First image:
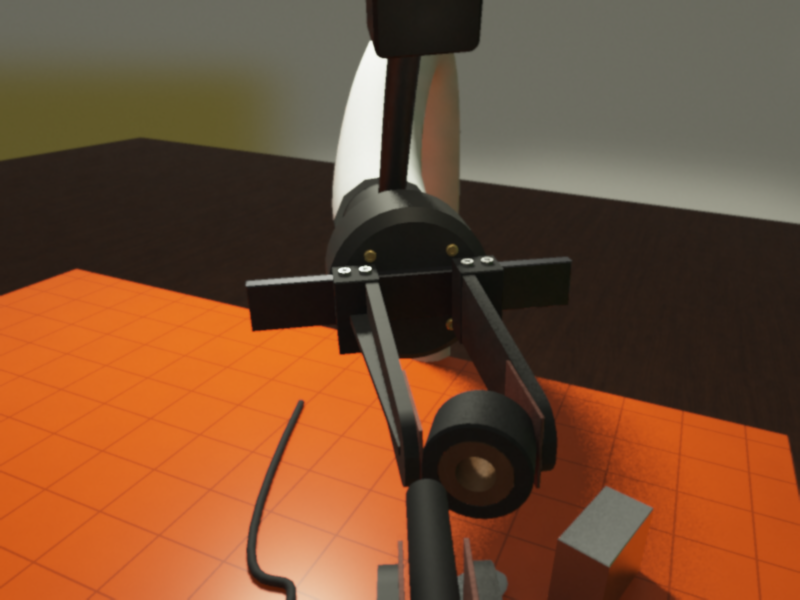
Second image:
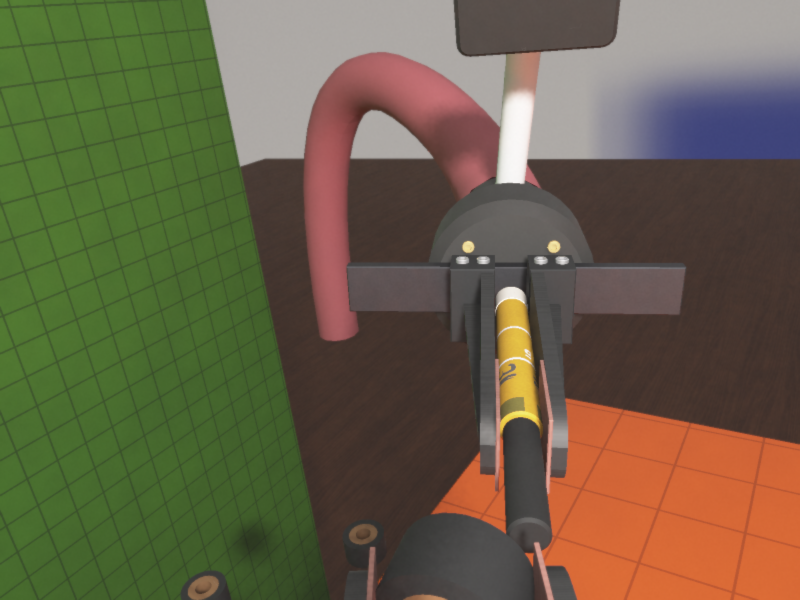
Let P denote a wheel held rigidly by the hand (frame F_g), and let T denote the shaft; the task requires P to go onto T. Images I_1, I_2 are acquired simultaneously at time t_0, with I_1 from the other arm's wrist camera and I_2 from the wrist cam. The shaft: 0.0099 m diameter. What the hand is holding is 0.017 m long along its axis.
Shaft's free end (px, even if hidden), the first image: [425, 494]
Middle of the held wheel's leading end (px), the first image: [475, 474]
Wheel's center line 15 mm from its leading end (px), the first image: [482, 441]
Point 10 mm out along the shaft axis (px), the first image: [423, 467]
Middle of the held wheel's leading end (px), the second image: [467, 566]
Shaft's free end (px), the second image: [529, 538]
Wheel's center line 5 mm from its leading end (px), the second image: [460, 585]
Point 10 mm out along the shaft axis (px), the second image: [532, 574]
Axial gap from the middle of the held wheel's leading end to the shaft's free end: 8.0 mm
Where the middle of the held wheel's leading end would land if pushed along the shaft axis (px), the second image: [468, 538]
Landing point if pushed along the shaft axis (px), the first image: [479, 495]
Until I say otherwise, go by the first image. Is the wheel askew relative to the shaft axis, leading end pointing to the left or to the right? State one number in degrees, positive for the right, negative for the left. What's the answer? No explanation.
-14
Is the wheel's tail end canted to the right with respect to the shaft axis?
Yes
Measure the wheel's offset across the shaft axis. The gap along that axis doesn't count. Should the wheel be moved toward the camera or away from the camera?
toward the camera
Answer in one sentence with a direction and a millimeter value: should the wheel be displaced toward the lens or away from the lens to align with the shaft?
It should be displaced 2.6 mm toward the lens.
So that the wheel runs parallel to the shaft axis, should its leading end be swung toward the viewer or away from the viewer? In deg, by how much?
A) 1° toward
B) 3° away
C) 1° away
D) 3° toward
B
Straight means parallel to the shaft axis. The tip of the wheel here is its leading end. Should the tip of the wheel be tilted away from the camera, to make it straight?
Yes
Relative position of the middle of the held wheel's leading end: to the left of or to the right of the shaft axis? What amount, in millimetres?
Right, 12.7 mm
